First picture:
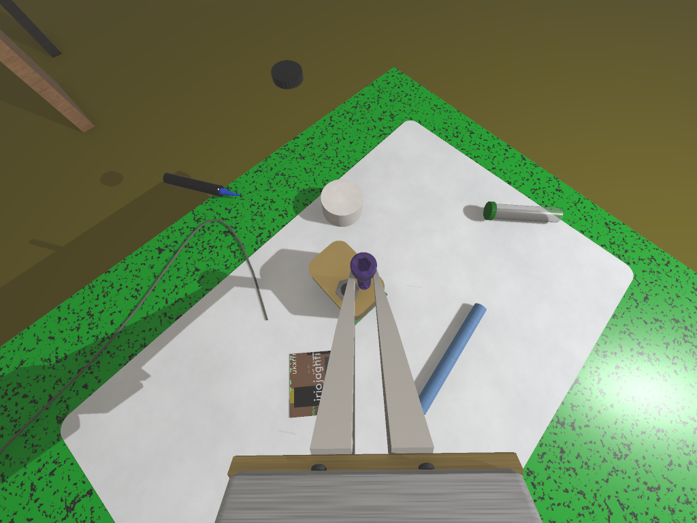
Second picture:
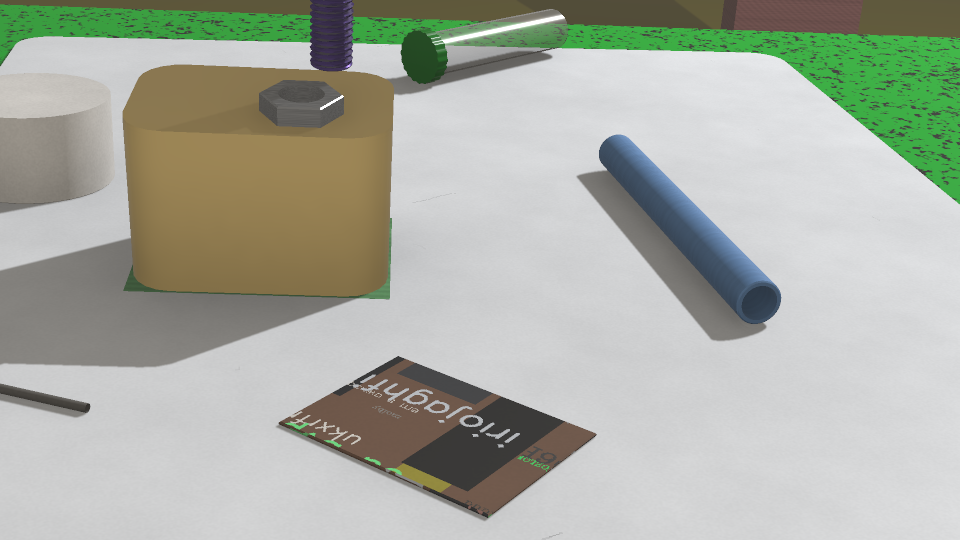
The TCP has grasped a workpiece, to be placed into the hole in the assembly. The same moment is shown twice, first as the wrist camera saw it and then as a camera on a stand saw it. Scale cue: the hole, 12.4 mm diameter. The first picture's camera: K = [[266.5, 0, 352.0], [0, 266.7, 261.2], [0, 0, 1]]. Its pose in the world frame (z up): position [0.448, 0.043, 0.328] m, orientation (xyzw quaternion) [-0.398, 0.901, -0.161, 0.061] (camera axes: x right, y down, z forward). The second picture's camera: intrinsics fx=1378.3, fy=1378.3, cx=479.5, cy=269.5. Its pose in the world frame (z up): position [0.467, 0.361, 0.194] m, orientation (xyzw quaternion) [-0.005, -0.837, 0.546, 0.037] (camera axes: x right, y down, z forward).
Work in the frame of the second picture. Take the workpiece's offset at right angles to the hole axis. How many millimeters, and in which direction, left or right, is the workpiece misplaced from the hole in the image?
8.0 mm, right
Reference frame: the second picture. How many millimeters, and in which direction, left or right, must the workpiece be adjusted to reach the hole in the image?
8.0 mm, left
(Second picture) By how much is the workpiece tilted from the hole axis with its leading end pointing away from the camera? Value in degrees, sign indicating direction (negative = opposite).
0
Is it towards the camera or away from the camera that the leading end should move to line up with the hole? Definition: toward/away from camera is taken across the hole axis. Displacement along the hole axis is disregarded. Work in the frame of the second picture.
towards
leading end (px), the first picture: (364, 283)
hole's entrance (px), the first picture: (347, 289)
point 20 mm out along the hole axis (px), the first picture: (345, 285)
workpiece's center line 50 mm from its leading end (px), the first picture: (363, 270)
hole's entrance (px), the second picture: (301, 93)
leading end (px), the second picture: (331, 64)
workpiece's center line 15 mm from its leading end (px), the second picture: (331, 12)
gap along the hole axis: 2.8 mm
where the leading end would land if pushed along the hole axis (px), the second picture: (331, 74)
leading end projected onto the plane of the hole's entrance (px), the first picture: (364, 284)
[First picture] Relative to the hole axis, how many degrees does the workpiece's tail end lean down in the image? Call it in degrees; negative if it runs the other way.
0
